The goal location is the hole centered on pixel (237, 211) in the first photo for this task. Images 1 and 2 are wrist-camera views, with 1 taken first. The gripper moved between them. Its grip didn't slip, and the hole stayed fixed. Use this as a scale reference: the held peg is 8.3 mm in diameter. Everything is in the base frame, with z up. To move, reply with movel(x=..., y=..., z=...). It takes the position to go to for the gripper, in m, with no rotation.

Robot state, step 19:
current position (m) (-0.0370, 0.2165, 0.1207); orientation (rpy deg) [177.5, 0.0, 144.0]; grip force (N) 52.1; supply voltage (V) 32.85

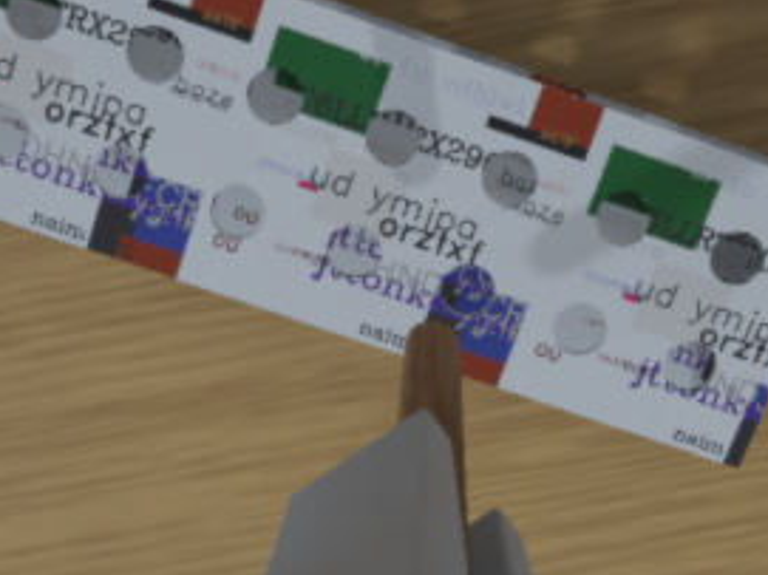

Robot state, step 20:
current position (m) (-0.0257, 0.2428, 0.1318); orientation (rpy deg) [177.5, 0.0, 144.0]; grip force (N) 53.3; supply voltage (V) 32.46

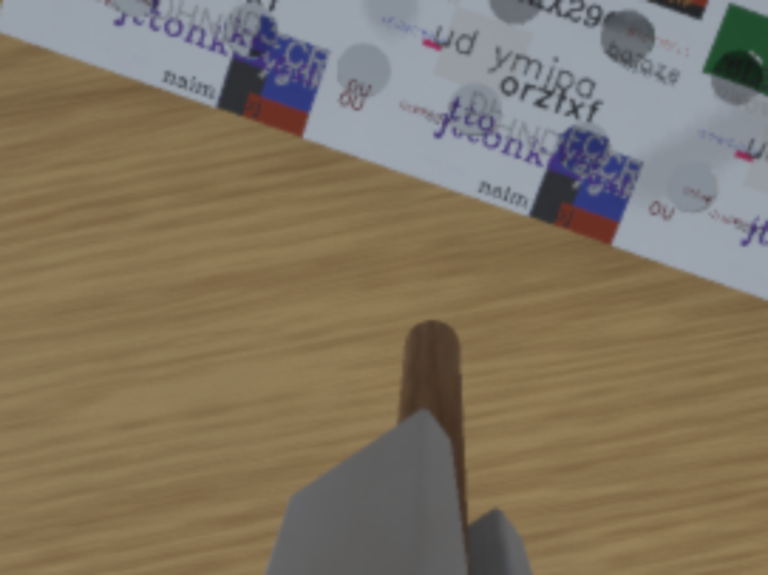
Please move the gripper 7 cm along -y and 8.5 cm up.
movel(x=-0.0257, y=0.1728, z=0.2168)
